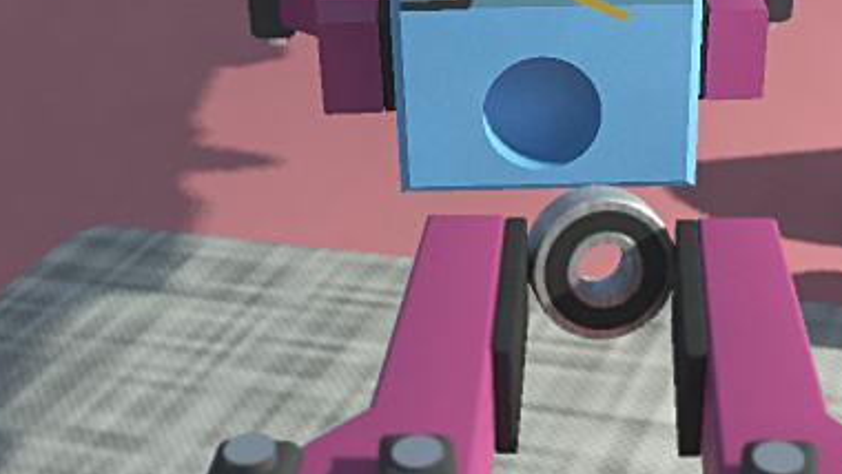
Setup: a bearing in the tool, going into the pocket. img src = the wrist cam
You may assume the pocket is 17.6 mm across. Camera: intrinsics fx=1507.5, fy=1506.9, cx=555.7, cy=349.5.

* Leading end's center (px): x=594, y=254
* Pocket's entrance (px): x=542, y=114
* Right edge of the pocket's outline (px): x=601, y=106
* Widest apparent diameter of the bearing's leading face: 143 px
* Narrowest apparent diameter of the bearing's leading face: 133 px
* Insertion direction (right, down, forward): [-0.05, -0.50, 0.87]
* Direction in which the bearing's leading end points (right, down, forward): [-0.17, -0.34, 0.92]
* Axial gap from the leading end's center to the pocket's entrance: 48.0 mm
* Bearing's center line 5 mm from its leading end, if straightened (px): x=597, y=273
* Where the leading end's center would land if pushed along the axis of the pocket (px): x=572, y=110

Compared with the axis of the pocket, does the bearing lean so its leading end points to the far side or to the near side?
Far side

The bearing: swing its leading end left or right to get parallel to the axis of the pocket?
Right

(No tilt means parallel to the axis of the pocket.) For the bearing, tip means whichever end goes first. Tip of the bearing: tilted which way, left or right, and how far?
8° to the left

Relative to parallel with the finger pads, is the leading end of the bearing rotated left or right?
Left
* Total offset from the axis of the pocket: 4.5 mm
